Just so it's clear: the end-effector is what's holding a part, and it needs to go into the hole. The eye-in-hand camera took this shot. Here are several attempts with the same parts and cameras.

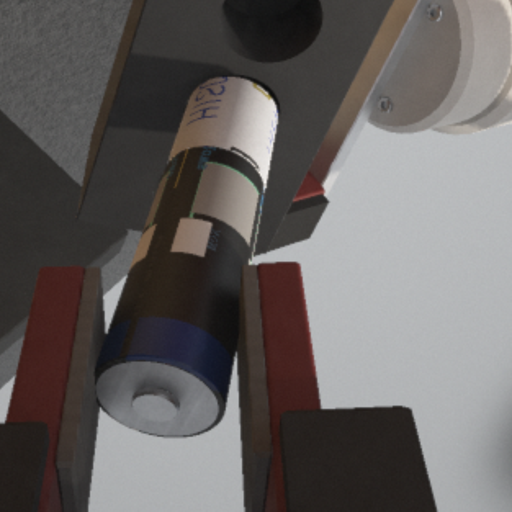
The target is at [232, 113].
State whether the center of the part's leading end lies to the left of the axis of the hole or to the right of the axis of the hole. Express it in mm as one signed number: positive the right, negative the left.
0.2
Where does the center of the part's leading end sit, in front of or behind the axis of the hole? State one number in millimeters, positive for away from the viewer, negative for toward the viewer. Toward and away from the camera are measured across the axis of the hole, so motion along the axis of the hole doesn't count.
-2.9
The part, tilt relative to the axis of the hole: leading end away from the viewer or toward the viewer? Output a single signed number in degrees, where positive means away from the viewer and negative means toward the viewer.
0.8

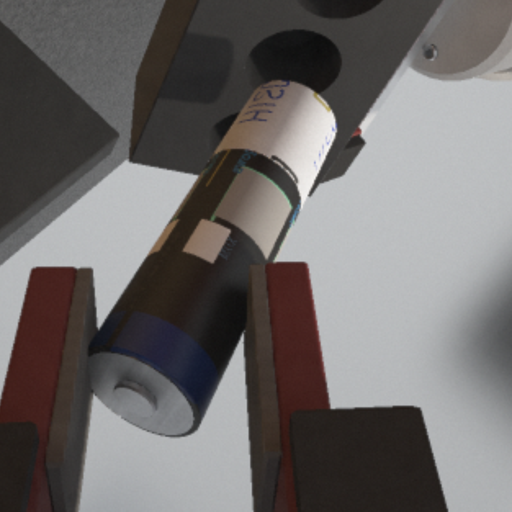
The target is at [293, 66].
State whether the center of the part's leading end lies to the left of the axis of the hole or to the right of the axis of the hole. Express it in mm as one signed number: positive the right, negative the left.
-2.0
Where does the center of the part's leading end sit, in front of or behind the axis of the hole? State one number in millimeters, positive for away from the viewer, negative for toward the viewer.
4.6
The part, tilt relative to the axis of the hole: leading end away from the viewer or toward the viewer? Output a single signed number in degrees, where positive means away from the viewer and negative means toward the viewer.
10.3

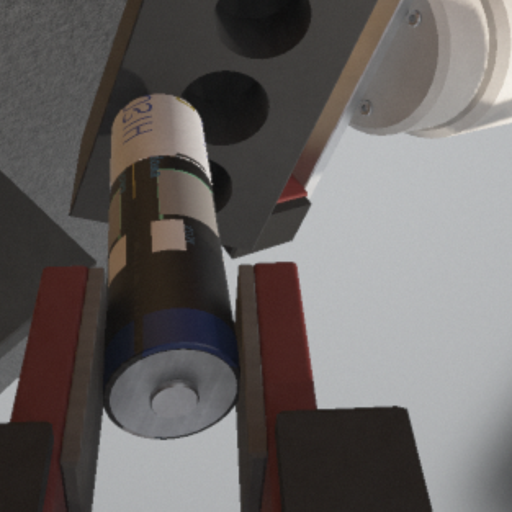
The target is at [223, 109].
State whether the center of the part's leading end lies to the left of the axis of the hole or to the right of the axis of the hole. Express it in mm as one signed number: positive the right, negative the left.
-16.0
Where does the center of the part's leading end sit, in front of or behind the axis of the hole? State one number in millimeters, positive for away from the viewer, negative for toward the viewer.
-1.3
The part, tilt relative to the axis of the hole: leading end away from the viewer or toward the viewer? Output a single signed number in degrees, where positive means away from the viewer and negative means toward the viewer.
3.7

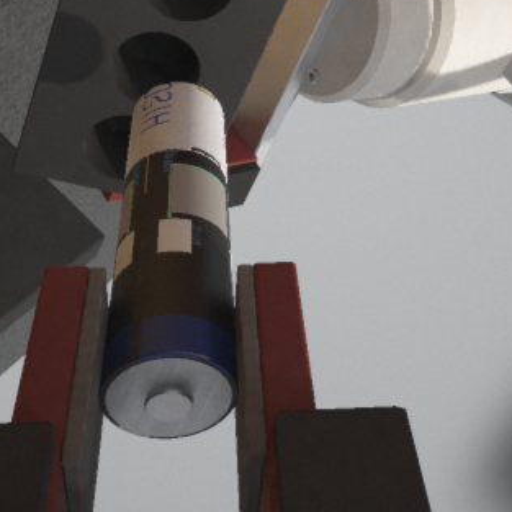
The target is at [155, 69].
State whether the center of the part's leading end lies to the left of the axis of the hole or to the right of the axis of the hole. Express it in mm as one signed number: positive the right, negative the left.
6.2
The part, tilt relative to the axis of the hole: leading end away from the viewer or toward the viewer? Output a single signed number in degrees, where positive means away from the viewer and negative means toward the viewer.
1.6

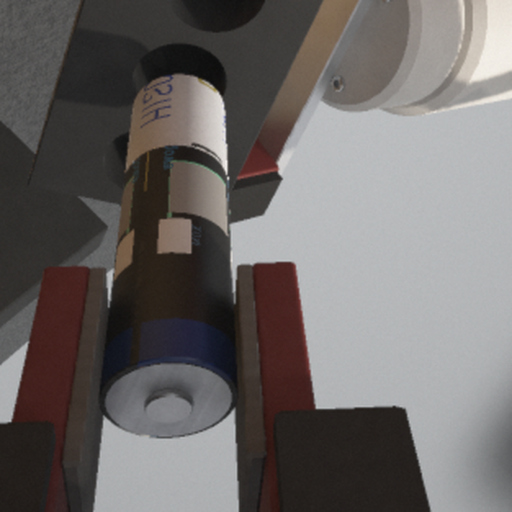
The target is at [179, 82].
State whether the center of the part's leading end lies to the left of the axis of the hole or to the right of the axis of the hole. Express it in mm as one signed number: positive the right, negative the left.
0.0
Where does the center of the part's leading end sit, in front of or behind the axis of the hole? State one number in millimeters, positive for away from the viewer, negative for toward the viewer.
0.0
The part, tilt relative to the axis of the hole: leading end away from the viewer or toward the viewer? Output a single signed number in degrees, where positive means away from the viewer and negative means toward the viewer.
0.0

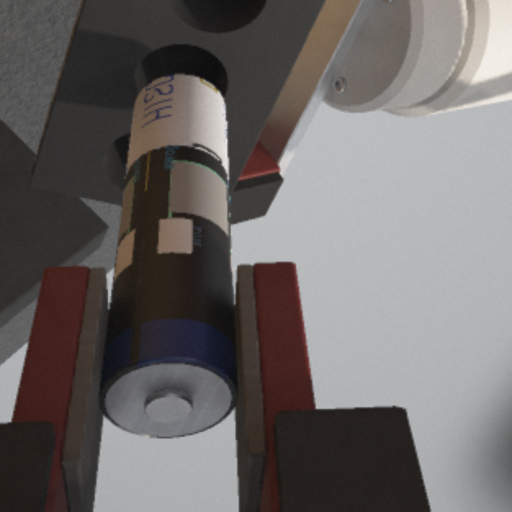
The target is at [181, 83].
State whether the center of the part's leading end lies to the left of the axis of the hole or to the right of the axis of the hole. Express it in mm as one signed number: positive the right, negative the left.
0.0
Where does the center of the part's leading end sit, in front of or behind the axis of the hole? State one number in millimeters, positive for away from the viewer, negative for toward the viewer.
0.2
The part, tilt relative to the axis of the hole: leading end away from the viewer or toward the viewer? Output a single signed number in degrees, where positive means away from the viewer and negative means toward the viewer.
0.0

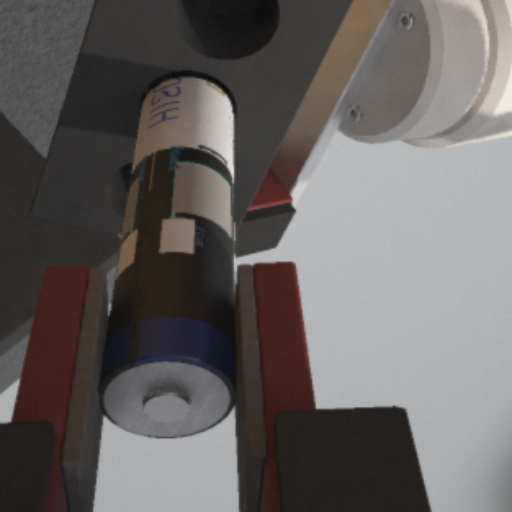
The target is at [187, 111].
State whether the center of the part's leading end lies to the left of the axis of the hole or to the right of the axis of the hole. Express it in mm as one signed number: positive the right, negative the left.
0.0
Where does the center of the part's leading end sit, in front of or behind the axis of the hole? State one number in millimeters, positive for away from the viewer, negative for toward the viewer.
-0.2
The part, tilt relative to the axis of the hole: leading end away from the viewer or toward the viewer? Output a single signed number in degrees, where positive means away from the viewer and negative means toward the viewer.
-0.4

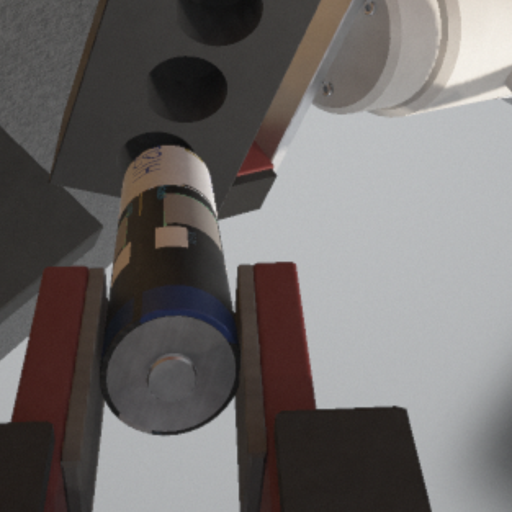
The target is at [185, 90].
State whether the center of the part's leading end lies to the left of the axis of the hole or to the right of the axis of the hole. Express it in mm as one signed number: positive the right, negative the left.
-4.4
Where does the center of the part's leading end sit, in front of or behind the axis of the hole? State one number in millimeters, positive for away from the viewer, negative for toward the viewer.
4.5
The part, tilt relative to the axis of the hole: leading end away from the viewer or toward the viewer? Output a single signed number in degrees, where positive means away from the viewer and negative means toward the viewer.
21.6
